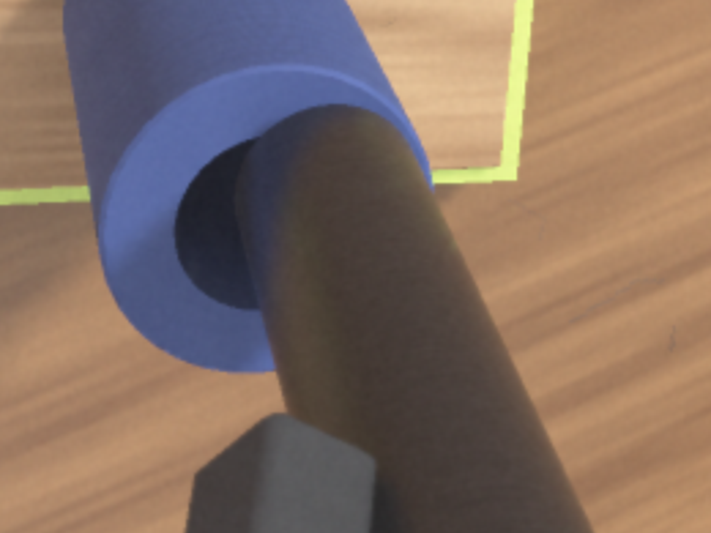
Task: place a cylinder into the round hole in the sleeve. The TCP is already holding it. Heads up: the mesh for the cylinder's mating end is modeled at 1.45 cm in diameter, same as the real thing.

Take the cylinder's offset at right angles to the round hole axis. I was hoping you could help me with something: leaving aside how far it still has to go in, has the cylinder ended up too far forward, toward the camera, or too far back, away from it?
forward
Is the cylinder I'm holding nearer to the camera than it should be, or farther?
It's nearer than it should be.
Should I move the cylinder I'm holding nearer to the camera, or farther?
I should move it farther.
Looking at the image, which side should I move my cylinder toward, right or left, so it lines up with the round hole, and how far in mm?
Left, 4.9 mm
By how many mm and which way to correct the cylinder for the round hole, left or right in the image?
4.9 mm left
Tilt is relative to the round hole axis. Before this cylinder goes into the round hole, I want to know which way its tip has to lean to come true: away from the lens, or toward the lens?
Toward the lens
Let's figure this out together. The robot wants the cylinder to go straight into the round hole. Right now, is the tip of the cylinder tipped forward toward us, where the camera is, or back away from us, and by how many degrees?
Back away from us, 2 degrees.
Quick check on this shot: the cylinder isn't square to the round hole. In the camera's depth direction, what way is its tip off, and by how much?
Away from the camera, 2°
